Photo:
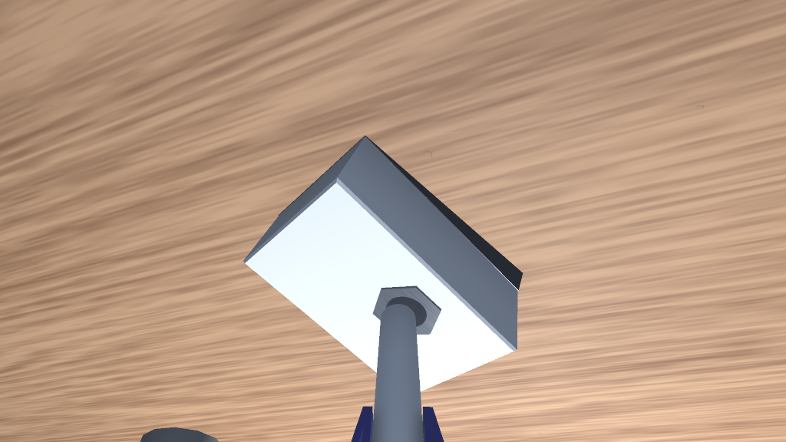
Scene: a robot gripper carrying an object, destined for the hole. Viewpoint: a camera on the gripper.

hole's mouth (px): (405, 312)

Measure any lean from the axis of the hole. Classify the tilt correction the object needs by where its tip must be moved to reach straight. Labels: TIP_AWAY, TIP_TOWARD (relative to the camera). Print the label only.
TIP_TOWARD

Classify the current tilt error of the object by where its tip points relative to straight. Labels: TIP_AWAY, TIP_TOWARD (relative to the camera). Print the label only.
TIP_AWAY
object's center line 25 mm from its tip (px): (398, 353)
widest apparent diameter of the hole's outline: 42 px
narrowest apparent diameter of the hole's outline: 29 px
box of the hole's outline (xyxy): [385, 296, 426, 327]

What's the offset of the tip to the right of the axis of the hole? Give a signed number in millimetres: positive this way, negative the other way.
-2.4

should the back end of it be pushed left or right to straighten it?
left
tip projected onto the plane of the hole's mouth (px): (402, 305)
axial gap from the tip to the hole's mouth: 8.6 mm
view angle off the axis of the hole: 46°

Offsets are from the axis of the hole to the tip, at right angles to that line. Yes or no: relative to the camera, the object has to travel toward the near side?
No
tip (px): (398, 319)
